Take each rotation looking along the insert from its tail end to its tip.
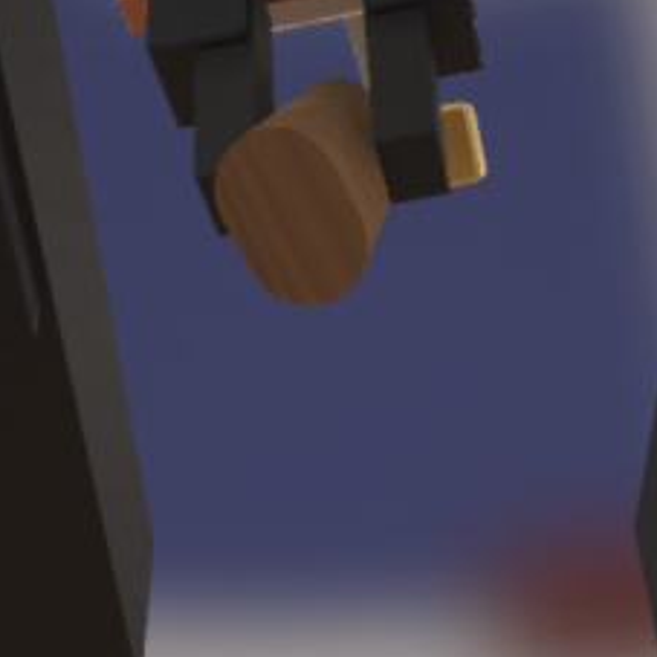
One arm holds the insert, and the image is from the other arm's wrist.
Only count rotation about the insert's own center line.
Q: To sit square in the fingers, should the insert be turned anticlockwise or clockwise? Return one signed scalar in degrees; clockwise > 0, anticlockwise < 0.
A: -17
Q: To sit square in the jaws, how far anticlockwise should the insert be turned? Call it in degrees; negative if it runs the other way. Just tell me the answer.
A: 17
